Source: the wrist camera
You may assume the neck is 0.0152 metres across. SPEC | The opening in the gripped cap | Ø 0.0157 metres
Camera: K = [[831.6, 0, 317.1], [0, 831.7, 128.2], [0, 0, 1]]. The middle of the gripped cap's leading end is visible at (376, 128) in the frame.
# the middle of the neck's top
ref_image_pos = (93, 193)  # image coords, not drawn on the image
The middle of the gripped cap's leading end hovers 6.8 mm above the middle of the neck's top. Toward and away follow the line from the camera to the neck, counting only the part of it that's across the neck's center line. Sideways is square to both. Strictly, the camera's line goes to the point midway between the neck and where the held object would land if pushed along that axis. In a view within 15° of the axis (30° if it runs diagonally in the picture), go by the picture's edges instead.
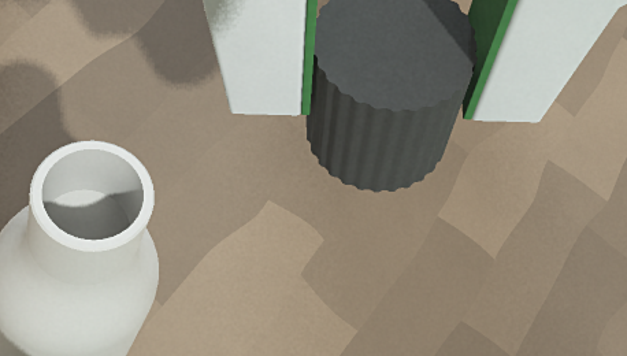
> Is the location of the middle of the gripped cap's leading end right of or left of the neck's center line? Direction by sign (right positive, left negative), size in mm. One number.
28

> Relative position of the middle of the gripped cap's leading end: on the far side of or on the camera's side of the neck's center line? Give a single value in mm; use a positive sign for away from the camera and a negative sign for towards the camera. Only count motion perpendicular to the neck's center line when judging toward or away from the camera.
25

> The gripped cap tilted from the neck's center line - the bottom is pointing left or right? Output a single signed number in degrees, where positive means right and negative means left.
15

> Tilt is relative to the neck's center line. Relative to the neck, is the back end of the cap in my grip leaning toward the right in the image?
No
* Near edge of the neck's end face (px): (61, 242)
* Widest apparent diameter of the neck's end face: 125 px
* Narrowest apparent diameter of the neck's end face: 110 px
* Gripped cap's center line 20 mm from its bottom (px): (394, 41)
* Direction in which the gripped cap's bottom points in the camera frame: [-0.05, 0.51, 0.86]
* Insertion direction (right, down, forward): [-0.32, 0.47, 0.83]
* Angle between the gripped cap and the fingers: 0 deg
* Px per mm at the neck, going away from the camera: 7.5
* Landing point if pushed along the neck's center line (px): (359, 150)
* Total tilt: 16 deg
